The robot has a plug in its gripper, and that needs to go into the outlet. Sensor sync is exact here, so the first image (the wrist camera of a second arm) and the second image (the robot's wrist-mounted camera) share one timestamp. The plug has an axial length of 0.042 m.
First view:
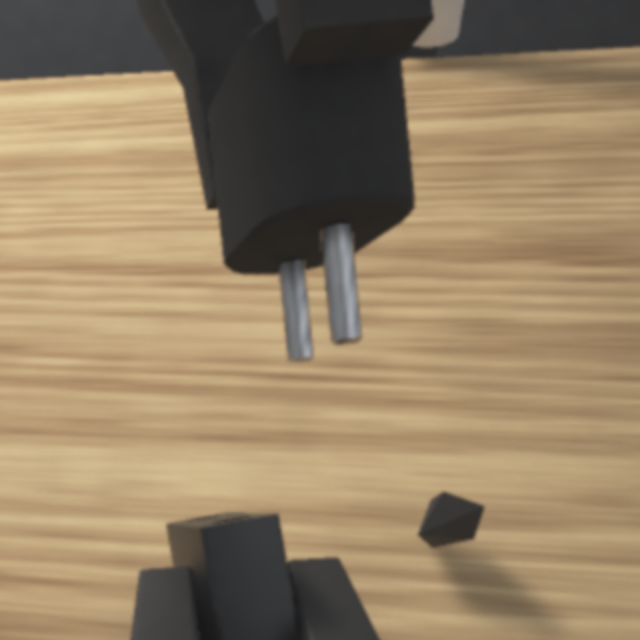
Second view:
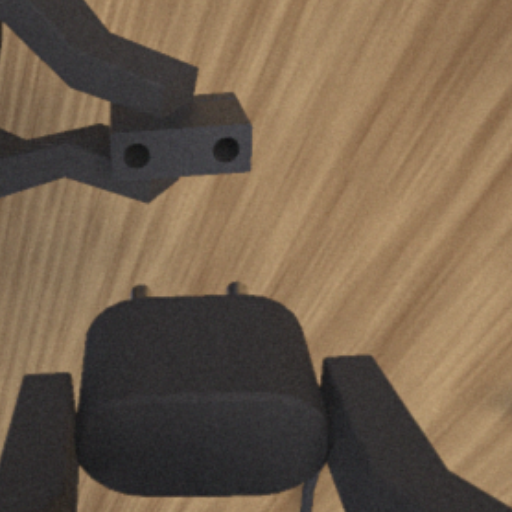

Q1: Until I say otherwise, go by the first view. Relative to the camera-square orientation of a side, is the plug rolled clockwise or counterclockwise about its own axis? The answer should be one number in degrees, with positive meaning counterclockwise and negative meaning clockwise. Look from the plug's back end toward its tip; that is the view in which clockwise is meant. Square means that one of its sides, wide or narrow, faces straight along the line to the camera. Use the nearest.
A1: +22
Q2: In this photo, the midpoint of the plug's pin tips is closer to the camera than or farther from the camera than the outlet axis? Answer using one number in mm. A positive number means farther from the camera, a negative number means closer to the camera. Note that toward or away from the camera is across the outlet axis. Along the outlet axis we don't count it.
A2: +5.2
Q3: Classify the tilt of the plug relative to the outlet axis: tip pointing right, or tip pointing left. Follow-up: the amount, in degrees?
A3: 4 deg left
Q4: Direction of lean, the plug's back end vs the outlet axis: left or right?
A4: Right
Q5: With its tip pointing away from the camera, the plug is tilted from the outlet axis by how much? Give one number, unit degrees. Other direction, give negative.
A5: +2
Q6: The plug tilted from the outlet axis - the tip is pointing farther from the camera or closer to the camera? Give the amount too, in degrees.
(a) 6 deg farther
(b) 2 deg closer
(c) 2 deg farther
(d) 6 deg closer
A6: c
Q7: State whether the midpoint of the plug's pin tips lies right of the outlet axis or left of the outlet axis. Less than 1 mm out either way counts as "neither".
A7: Right
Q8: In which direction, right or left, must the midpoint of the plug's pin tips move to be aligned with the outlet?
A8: Left
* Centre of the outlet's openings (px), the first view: (215, 518)
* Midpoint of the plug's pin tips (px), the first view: (322, 353)
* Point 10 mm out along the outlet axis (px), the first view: (204, 453)
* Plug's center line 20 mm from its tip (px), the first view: (309, 222)
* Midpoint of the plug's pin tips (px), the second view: (188, 290)
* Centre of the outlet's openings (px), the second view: (181, 153)
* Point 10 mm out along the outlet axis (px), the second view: (186, 171)
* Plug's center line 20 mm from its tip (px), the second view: (193, 355)
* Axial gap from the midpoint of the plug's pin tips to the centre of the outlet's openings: 22.0 mm
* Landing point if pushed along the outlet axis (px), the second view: (178, 239)
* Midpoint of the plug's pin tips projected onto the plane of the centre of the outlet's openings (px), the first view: (347, 495)
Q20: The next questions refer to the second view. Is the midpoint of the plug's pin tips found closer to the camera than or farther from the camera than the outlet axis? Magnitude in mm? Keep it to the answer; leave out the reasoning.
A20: 20.2 mm farther
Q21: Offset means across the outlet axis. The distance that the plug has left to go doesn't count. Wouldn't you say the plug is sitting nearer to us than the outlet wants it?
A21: No
